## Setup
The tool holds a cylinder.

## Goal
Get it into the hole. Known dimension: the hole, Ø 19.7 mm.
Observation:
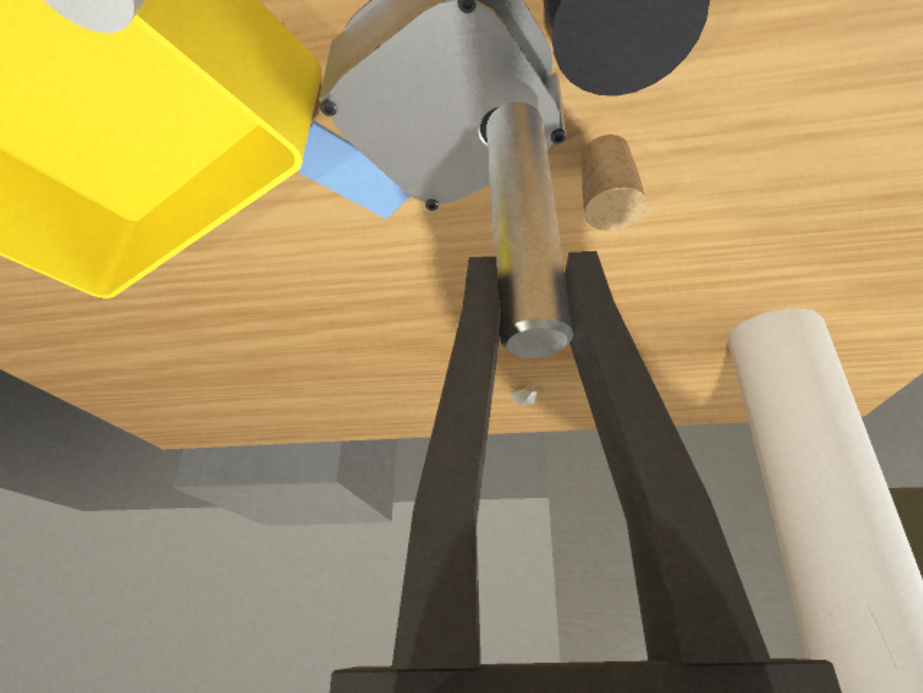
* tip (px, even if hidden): [514, 123]
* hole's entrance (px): [505, 129]
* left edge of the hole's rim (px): [480, 131]
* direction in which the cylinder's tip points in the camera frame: [-0.02, -0.87, 0.49]
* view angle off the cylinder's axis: 38°
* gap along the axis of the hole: 18.0 mm
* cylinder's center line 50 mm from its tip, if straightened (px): [521, 234]
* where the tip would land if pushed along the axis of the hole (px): [512, 90]

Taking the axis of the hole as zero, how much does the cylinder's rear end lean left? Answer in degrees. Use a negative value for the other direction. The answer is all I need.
-2

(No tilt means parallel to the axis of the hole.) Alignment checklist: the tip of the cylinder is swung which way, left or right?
left

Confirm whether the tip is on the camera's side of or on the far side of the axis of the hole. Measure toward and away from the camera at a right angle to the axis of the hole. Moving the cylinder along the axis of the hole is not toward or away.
camera's side
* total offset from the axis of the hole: 16.7 mm
